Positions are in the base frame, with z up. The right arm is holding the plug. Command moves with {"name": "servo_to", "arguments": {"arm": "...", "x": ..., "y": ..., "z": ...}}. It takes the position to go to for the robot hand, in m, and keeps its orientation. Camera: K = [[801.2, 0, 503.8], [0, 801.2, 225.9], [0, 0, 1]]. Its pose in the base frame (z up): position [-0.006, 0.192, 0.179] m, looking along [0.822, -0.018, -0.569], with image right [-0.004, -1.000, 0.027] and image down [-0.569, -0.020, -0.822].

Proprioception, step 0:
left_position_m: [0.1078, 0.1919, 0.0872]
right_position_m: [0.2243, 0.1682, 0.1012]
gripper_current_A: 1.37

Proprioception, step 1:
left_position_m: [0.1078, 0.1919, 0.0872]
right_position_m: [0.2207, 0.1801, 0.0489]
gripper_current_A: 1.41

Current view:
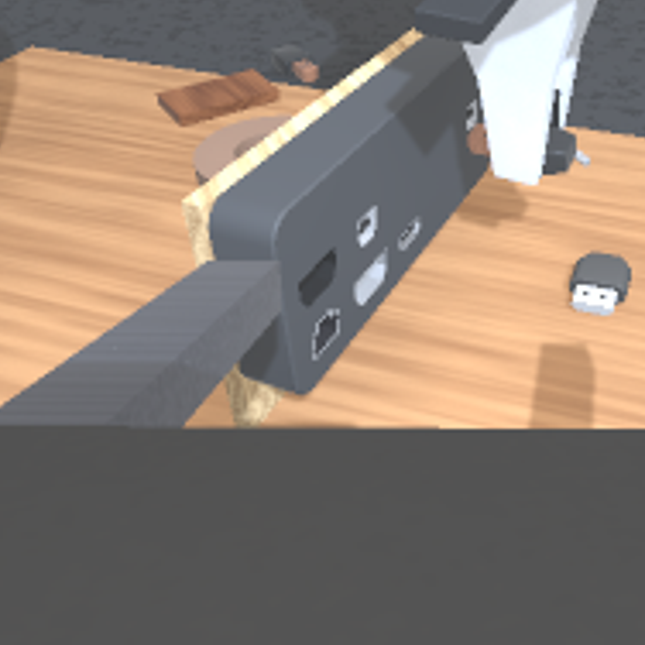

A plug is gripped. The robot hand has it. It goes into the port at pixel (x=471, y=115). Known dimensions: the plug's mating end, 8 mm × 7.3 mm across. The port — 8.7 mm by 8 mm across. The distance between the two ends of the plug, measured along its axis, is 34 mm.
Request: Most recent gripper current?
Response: 1.41 A
